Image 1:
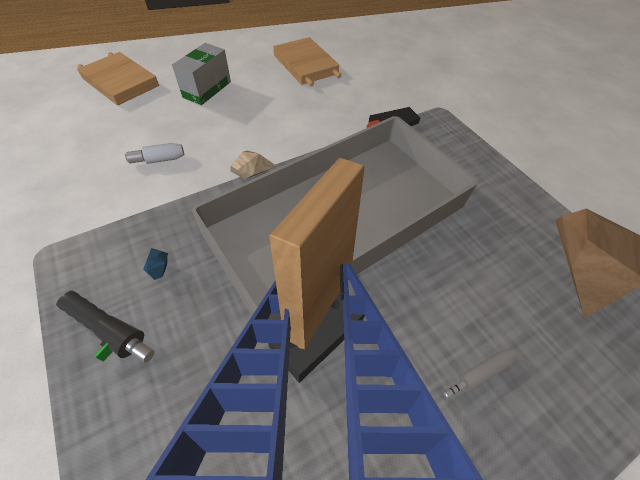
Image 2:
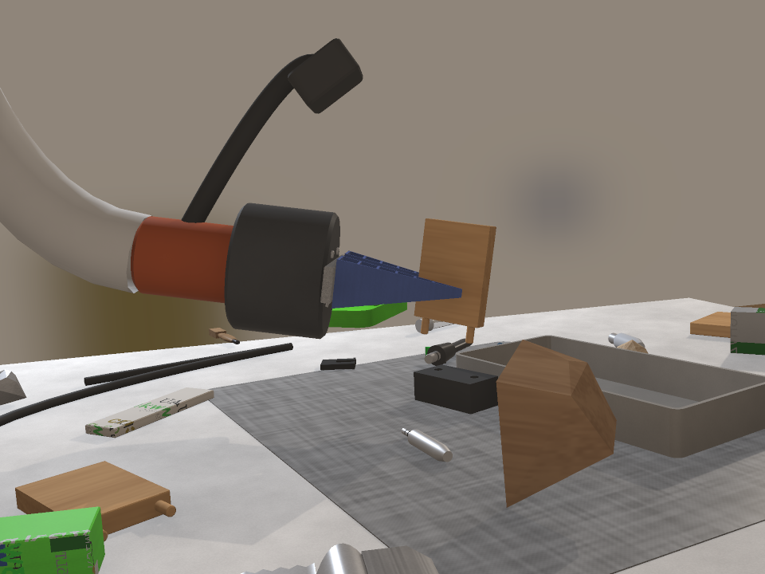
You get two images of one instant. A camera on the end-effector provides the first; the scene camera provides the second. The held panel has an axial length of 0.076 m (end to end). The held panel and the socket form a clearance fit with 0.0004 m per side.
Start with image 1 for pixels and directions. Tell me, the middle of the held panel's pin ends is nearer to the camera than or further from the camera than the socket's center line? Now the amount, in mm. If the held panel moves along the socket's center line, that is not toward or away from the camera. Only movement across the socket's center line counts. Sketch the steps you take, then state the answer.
Image 1: lower end at (319, 316), socket at (314, 322)
Image 2: lower end at (446, 338), socket at (456, 373)
Let g be the gap along the axis, d the offset away from image 1's camera, and s the offset to the right in image 1
s ≈ 2.5 mm
In image 1 it looks 3.1 mm out along the axis: 0.35 g + 0.94 d - 0.02 s = 3.1
In image 2 it looks 22.8 mm out along the axis: 0.97 g - 0.01 d - 0.24 s = 22.8
Solving: g = 24.1 mm, d = -5.6 mm
So: Nearer, 5.6 mm
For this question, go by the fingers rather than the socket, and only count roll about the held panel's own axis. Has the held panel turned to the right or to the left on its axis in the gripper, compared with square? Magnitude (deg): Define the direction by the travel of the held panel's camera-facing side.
Left, 28 degrees
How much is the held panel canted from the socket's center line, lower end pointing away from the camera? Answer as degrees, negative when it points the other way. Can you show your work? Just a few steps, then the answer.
If it were straight, the held panel would be seen about 21° from end-on
It's seen about 30° from end-on
Its tail end leans 30 - 21 = 9° further from the camera, so its lower end points nearer to the camera
So: -9
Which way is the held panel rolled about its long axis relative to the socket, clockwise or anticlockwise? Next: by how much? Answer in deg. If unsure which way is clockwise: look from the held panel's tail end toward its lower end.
Anticlockwise, 18 degrees
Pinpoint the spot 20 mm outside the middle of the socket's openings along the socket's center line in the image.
(315, 308)
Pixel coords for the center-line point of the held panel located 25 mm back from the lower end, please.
(320, 286)
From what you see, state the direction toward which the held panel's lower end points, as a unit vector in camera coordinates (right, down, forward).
[-0.01, 0.68, 0.73]
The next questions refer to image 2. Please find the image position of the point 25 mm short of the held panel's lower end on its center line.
(450, 300)
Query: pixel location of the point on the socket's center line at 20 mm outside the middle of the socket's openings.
(455, 343)
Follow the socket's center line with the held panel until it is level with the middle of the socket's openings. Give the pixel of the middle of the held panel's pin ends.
(447, 374)
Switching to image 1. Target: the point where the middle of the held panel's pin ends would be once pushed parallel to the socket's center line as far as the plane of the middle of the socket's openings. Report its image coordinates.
(318, 332)
